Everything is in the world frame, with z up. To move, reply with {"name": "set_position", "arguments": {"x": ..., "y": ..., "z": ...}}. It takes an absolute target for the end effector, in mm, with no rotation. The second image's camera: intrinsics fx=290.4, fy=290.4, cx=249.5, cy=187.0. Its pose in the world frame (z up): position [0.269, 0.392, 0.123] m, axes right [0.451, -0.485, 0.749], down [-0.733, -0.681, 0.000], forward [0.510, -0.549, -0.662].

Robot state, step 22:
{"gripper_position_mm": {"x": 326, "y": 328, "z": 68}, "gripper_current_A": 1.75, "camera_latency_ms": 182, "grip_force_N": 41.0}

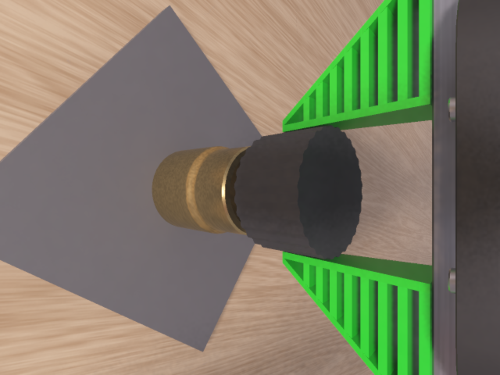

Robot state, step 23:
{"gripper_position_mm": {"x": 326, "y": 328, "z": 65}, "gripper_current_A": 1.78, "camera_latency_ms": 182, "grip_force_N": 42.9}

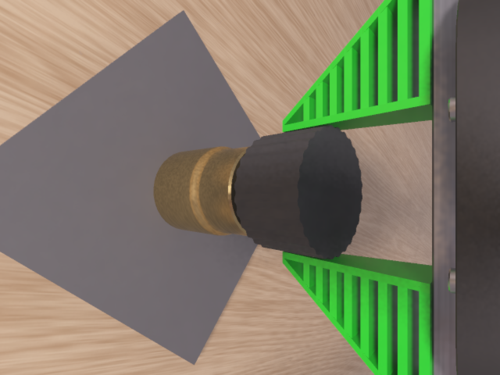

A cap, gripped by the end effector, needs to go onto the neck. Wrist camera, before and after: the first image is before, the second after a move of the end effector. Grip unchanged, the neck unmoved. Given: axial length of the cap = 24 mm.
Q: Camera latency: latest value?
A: 182 ms
